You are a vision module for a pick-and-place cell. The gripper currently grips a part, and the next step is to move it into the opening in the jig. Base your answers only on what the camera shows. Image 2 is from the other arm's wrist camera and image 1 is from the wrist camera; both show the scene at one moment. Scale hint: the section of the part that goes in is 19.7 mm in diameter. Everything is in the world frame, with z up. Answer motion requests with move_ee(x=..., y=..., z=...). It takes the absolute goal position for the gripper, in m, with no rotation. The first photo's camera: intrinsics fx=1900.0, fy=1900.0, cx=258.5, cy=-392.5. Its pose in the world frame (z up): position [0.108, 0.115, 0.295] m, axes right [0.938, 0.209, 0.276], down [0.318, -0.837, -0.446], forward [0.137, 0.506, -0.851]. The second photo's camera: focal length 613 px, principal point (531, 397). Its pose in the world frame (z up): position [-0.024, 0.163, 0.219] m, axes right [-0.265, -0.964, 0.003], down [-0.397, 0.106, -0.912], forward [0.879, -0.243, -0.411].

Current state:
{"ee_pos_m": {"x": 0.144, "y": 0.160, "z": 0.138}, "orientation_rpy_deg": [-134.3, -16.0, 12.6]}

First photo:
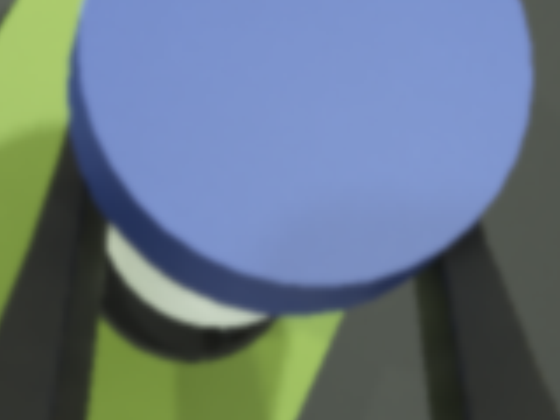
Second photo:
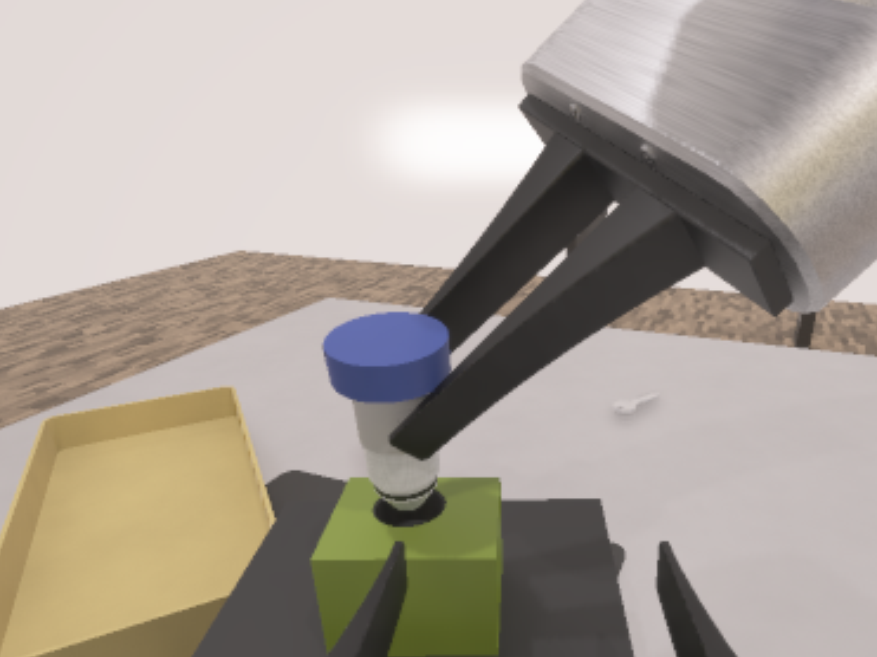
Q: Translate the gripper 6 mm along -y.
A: move_ee(x=0.144, y=0.154, z=0.138)
